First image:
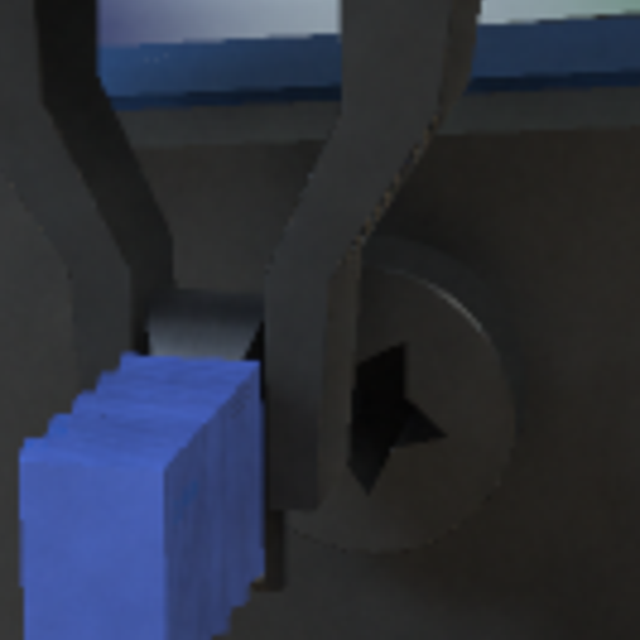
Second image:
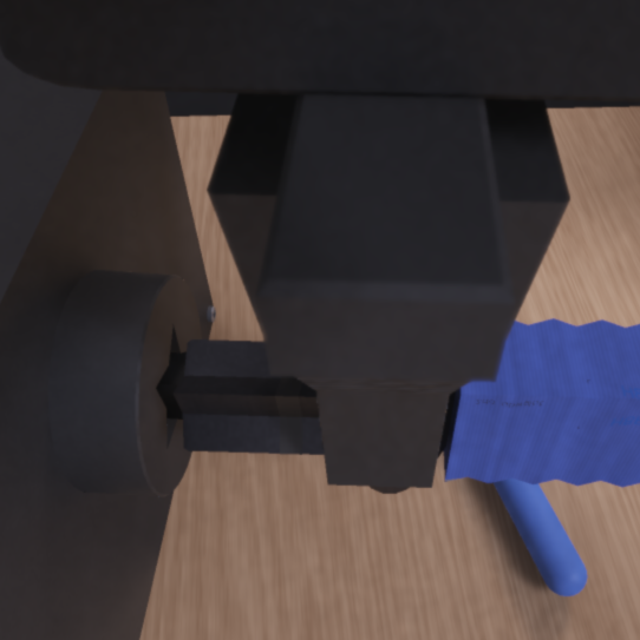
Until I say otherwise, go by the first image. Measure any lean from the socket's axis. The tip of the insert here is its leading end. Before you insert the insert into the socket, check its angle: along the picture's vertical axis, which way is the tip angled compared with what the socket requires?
Down
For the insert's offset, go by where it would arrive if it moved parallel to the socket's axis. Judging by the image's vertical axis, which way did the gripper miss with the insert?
Up
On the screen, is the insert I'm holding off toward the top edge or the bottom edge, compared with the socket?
top
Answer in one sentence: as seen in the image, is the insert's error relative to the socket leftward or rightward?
Its error is leftward.
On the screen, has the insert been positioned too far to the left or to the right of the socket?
It has been positioned too far to the left.
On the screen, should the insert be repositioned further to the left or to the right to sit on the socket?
It should be repositioned further to the right.
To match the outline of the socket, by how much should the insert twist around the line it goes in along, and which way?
Anticlockwise, 4°.
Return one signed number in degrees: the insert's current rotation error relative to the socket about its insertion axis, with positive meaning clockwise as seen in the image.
4
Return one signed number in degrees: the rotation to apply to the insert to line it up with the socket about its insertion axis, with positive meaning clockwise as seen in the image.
-4
